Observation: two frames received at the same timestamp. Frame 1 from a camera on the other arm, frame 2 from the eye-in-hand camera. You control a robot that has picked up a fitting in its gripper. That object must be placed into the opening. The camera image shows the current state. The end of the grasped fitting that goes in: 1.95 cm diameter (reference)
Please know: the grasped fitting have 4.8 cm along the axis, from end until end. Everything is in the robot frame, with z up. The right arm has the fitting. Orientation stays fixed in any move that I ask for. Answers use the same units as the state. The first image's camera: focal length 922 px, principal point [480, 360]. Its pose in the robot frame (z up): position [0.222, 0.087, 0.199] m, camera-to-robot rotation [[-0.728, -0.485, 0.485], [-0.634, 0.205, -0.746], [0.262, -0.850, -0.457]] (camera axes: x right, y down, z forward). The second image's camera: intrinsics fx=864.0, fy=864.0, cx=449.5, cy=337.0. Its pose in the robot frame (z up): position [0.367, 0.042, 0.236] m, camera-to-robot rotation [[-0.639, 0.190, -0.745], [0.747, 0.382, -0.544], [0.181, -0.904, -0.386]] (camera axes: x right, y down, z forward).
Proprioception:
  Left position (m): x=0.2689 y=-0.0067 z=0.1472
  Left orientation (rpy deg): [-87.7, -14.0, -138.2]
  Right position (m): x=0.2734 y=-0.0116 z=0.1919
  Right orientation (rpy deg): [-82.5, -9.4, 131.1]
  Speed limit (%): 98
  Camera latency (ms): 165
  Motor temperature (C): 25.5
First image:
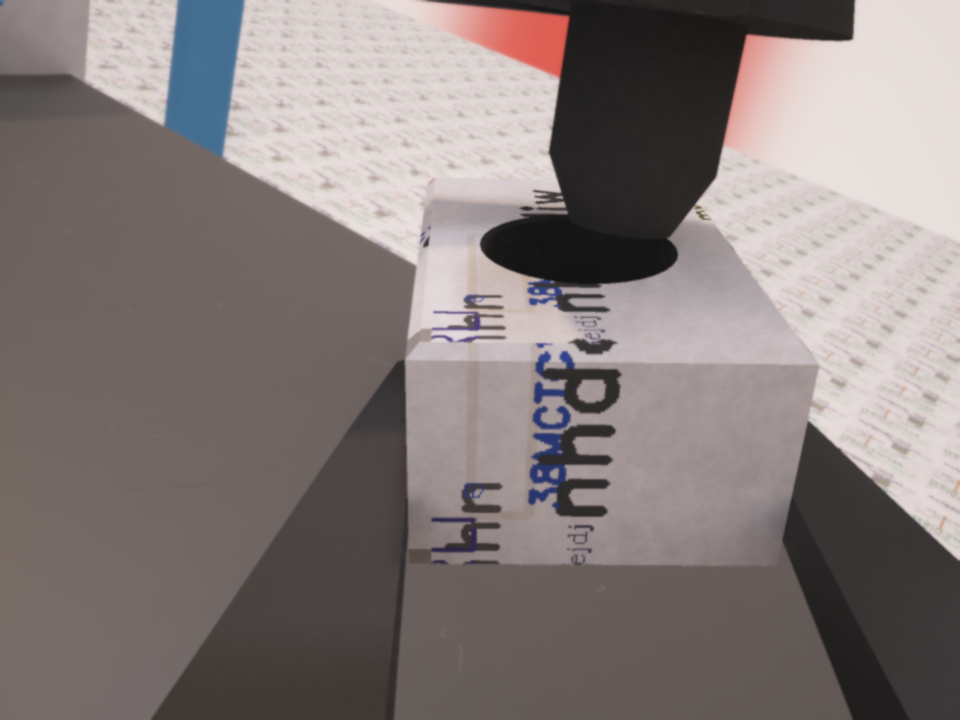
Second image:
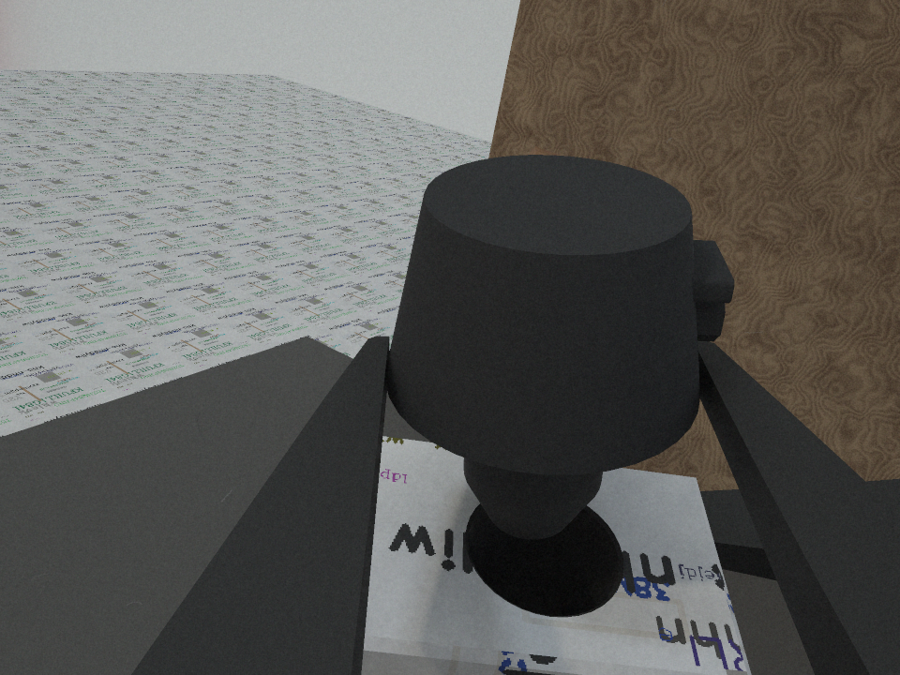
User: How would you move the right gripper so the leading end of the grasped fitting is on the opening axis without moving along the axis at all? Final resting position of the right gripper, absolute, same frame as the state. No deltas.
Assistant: x=0.2755 y=-0.0065 z=0.1907
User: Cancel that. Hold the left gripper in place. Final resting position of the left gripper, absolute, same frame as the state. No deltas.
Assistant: x=0.2689 y=-0.0067 z=0.1472
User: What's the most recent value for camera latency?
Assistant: 165 ms
